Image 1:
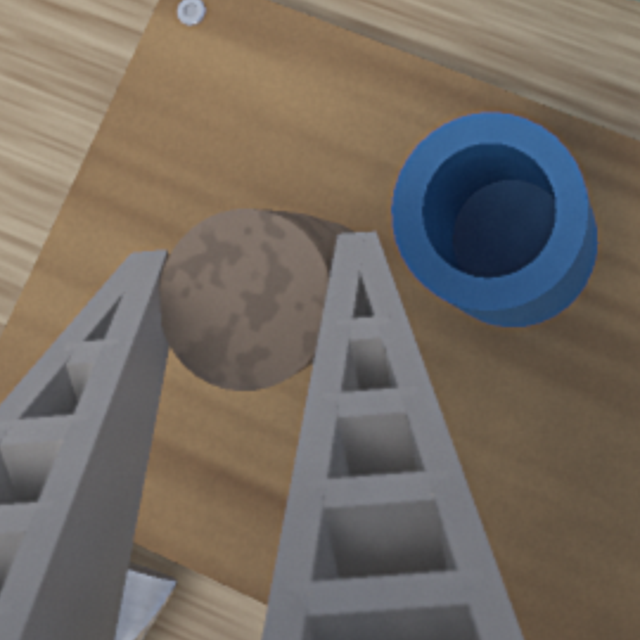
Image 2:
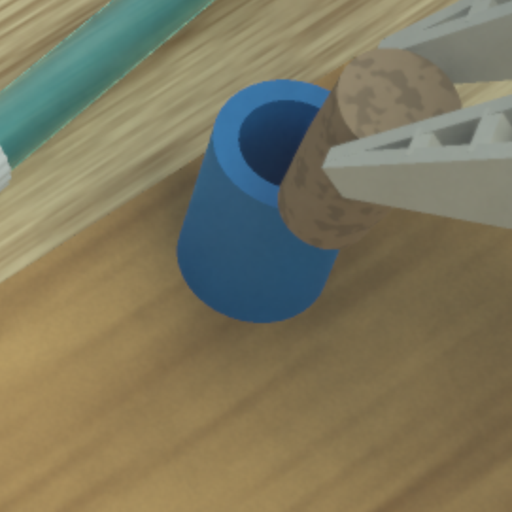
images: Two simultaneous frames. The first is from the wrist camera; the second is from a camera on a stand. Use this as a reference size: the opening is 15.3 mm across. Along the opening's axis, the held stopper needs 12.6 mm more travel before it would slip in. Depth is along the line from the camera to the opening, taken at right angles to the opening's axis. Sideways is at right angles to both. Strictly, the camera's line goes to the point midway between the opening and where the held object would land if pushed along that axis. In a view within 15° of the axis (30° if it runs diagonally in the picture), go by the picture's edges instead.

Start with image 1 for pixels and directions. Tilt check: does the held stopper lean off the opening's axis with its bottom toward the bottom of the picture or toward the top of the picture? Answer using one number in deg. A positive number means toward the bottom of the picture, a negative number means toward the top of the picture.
-8
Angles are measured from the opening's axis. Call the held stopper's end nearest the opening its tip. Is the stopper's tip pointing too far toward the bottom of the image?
No
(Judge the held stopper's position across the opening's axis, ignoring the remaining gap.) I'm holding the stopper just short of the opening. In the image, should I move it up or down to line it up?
up
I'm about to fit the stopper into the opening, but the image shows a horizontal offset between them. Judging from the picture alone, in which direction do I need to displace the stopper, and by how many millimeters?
Right, 16.5 mm.
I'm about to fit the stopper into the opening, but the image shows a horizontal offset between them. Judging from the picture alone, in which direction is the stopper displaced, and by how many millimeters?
Left, 16.5 mm.
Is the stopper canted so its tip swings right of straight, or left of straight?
Right
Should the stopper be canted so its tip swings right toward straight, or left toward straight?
Left
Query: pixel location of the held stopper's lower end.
(320, 281)
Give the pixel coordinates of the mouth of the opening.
(489, 209)
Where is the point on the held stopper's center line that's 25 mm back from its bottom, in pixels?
(251, 297)
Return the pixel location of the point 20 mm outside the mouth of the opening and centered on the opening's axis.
(468, 182)
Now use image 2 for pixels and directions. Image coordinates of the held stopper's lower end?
(324, 206)
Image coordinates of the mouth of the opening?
(293, 144)
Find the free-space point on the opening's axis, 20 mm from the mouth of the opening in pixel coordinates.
(325, 58)
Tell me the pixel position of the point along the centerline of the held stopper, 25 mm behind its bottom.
(393, 113)
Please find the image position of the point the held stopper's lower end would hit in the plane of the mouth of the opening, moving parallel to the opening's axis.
(303, 258)
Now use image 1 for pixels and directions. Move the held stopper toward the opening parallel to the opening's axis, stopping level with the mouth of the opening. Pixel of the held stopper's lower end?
(344, 291)
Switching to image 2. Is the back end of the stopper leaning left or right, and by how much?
Right, 8°
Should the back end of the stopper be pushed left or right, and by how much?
Left, 8°
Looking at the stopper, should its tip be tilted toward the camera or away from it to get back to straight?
toward
